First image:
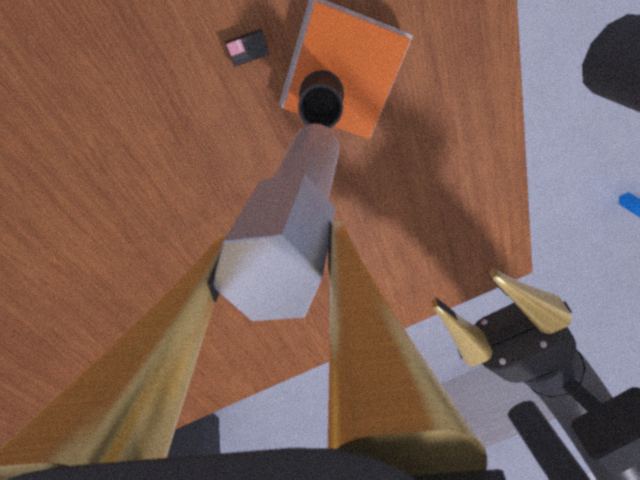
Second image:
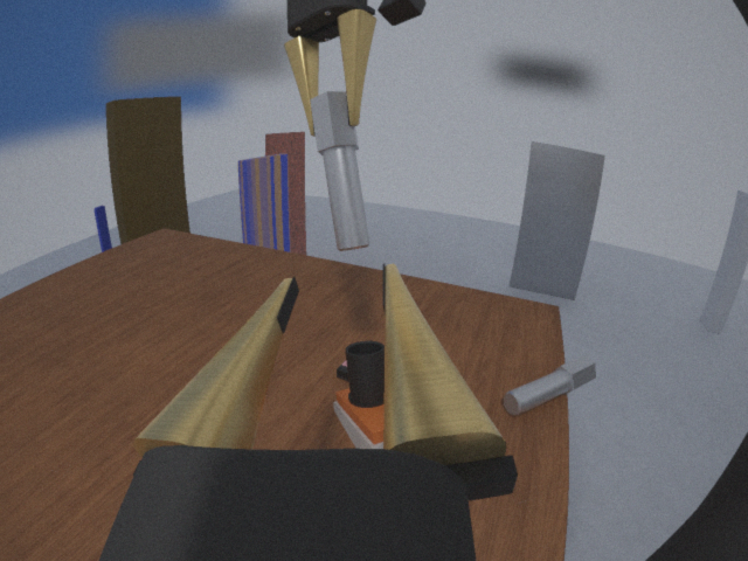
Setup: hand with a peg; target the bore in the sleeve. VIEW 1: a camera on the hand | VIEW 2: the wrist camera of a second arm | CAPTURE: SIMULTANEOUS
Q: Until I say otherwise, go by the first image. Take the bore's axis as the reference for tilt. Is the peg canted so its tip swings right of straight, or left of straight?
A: Right

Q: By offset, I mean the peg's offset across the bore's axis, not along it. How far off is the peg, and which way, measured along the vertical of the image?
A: 1.4 mm toward the bottom
